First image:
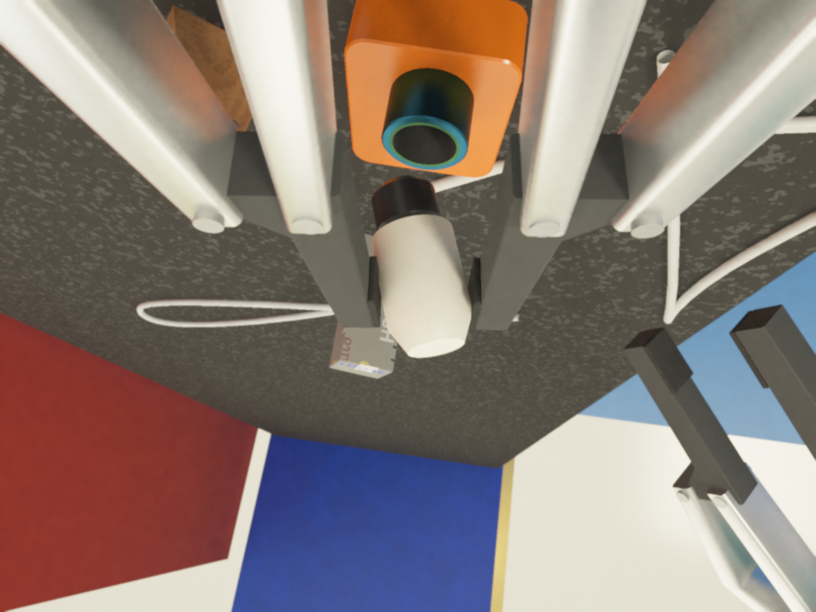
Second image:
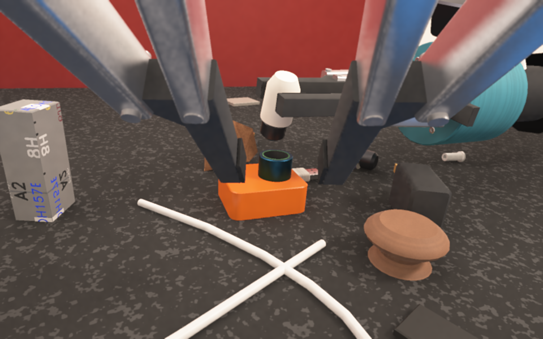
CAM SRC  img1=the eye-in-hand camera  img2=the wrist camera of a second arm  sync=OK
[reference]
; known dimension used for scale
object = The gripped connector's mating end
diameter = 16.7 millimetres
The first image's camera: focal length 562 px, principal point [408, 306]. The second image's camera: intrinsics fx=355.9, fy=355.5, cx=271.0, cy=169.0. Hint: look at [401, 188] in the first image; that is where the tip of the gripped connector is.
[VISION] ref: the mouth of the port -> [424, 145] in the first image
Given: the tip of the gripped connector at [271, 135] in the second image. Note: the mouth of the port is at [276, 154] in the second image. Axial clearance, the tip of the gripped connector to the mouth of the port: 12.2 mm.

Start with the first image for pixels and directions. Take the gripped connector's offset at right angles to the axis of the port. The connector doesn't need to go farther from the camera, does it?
No, it doesn't.

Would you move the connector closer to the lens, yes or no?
Yes

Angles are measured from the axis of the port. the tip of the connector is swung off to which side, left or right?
left

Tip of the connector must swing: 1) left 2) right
2

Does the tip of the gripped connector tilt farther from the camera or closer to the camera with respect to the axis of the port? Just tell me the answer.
farther

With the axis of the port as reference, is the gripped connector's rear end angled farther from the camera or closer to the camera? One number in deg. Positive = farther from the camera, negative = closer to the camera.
-2
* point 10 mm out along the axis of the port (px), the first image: [419, 178]
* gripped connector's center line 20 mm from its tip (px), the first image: [416, 257]
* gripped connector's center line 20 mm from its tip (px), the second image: [278, 110]
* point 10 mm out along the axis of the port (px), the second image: [277, 140]
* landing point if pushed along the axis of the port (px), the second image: [270, 152]
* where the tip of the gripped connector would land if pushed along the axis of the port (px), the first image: [408, 148]
